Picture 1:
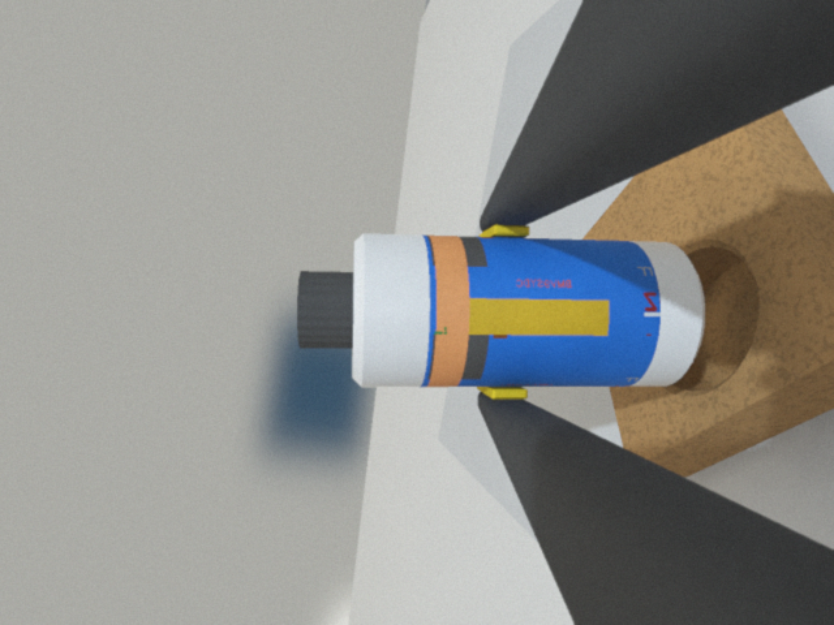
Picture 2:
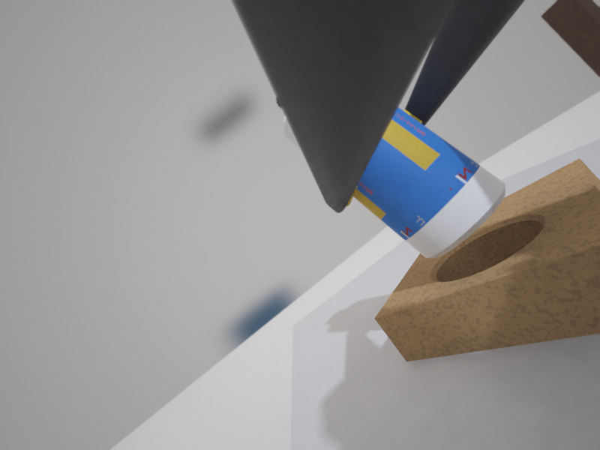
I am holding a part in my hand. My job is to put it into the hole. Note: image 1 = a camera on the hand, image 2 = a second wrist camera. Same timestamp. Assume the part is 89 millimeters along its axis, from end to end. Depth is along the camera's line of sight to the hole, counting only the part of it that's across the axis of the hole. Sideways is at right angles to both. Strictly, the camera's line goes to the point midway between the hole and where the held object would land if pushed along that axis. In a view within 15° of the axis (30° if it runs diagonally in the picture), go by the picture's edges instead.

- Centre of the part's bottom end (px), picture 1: (665, 314)
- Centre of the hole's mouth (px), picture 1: (691, 317)
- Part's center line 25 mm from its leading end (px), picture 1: (568, 312)
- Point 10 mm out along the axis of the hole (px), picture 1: (658, 311)
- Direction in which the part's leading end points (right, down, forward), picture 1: [0.99, 0.01, 0.12]
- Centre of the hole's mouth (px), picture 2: (480, 248)
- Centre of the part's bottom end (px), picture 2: (466, 225)
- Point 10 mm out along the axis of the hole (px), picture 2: (462, 226)
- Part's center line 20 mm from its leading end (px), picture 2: (420, 189)
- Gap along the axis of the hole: 1.00 cm
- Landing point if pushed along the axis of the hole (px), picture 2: (484, 248)
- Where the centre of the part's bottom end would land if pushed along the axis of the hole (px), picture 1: (699, 320)

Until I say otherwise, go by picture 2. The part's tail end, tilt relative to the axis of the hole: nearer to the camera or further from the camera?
Further

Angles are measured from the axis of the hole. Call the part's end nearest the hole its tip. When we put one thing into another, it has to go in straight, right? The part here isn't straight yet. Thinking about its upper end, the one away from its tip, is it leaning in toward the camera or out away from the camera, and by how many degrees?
Out away from the camera, 2 degrees.

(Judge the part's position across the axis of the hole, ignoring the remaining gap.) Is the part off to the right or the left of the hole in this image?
The right

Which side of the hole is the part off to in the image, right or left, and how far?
Right, 1.0 mm

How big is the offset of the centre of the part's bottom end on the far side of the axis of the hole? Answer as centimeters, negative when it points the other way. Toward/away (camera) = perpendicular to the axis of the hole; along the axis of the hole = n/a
-0.27

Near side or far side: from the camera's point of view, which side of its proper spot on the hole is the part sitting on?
Near side

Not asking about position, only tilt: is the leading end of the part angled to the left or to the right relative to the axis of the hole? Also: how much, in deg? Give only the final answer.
12 deg right

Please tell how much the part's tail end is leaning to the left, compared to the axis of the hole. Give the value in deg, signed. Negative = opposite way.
12
